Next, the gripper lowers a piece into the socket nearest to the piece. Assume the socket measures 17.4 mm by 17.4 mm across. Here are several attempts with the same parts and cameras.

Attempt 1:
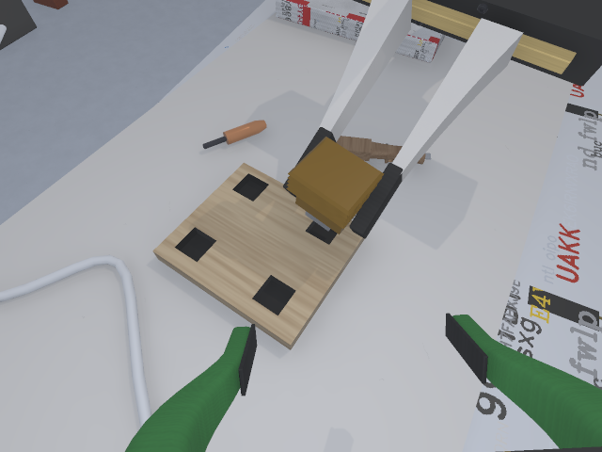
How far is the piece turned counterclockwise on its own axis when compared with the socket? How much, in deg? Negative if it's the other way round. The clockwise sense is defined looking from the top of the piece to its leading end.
-4
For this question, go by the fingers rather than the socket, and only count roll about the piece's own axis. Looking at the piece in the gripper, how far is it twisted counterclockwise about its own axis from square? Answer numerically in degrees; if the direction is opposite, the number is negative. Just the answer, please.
-1
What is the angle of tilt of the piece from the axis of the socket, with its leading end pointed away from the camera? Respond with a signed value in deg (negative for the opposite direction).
4
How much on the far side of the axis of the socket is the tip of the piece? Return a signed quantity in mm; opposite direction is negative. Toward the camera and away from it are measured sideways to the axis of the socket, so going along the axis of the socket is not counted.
2.2
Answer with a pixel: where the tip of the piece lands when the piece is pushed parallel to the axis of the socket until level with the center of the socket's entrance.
(323, 224)

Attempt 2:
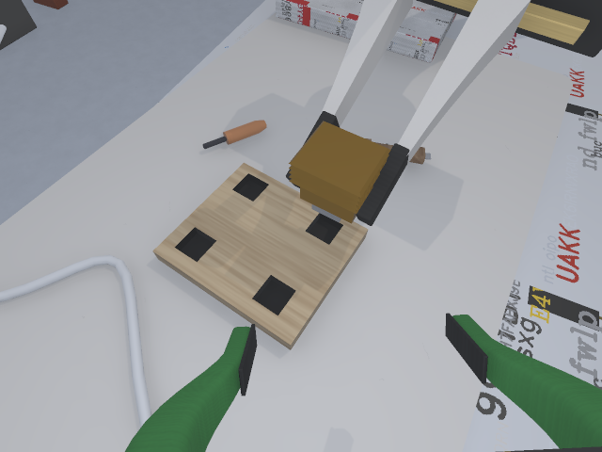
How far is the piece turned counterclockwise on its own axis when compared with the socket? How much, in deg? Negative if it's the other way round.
3
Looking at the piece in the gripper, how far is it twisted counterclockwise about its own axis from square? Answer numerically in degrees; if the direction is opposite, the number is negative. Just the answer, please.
3
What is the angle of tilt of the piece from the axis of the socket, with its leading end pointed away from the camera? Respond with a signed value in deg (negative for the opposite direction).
2
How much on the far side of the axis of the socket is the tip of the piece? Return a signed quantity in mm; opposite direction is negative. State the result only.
-0.7
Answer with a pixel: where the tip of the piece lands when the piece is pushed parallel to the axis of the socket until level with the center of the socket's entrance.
(328, 229)

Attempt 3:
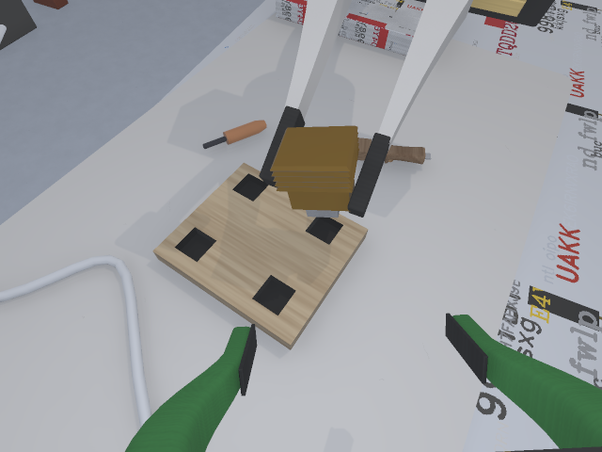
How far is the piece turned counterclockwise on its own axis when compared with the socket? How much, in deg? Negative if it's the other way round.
22
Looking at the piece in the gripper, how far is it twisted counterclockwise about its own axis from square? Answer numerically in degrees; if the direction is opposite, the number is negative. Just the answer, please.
11
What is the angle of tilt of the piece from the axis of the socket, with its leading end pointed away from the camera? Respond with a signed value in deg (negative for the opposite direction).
-6
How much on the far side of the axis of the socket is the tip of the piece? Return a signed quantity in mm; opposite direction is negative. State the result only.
-2.8
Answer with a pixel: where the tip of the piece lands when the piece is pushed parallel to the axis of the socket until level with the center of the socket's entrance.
(321, 231)

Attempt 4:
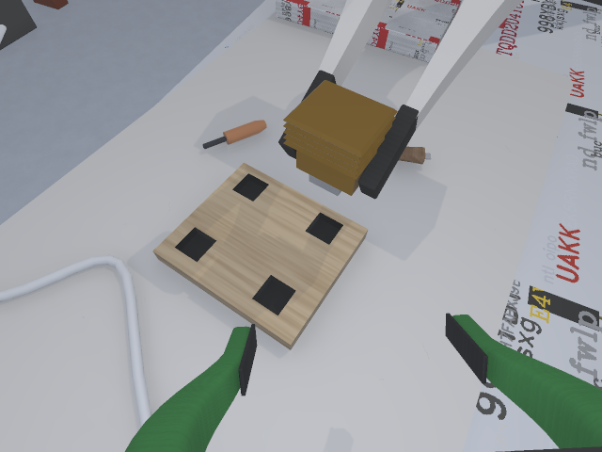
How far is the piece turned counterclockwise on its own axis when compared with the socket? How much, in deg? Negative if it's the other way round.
0
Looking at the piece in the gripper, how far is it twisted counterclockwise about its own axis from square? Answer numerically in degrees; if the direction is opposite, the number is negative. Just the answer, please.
0
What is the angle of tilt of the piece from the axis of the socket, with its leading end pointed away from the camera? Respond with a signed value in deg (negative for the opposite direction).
0
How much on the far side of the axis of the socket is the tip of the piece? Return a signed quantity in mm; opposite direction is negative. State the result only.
0.0
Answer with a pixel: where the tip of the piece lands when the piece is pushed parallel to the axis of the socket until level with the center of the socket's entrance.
(324, 228)

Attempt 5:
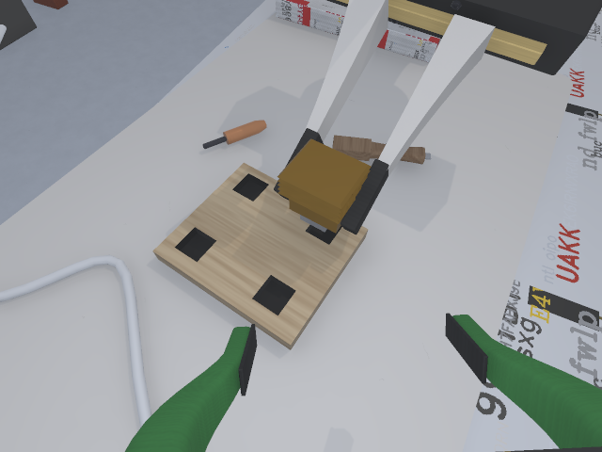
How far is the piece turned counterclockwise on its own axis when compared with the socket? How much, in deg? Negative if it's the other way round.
2
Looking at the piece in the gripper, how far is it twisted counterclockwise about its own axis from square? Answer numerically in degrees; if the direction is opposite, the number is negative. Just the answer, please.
0
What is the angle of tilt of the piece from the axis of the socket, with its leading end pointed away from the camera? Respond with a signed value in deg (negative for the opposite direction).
0
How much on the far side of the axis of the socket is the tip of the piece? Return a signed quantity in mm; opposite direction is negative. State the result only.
1.8
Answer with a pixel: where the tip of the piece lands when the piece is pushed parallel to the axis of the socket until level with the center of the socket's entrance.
(318, 224)

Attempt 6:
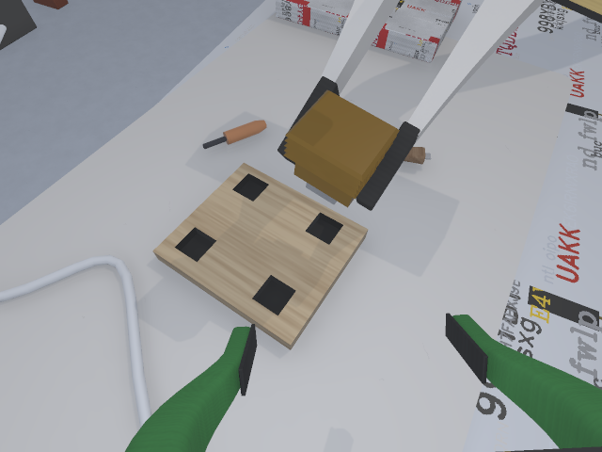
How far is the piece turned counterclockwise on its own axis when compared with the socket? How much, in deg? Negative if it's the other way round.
0
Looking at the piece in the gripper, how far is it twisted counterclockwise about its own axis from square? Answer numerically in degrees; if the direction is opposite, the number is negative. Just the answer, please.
0
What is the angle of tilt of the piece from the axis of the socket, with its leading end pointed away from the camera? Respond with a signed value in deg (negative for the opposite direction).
6
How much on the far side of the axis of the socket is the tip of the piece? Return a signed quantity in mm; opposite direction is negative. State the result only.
-2.5
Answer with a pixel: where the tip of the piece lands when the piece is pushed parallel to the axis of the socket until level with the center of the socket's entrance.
(322, 231)

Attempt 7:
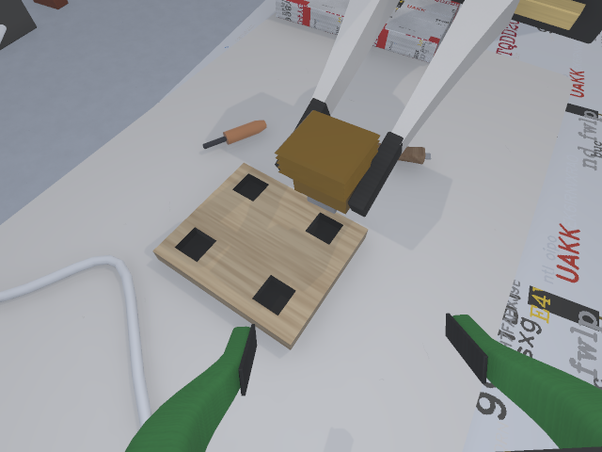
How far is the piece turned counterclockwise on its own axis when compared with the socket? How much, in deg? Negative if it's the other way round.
0
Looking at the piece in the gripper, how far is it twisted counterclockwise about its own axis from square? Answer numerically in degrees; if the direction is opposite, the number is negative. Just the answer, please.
0
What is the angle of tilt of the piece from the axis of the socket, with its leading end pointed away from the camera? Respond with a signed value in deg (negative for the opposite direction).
2
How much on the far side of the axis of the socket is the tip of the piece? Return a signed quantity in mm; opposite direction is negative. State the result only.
0.1
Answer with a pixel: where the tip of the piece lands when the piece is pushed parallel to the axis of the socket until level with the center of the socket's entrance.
(324, 227)

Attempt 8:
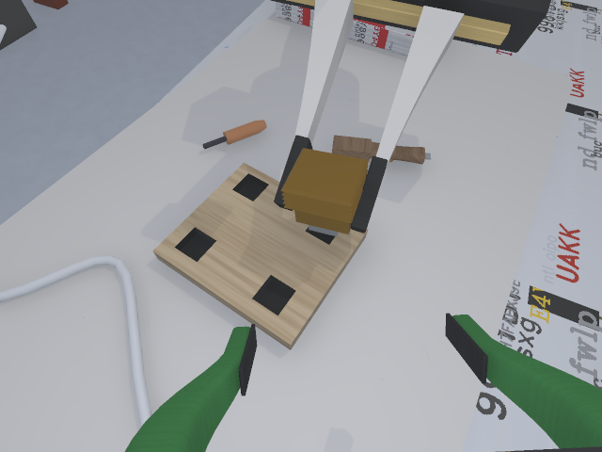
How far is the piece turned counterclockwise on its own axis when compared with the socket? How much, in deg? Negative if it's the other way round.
14
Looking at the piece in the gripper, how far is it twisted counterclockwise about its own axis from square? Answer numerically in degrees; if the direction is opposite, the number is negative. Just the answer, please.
0
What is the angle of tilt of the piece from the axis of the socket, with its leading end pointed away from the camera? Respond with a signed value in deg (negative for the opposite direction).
-2
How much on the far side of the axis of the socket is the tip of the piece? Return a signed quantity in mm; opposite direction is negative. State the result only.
-1.5
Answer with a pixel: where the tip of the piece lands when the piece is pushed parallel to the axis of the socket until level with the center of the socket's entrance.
(325, 230)
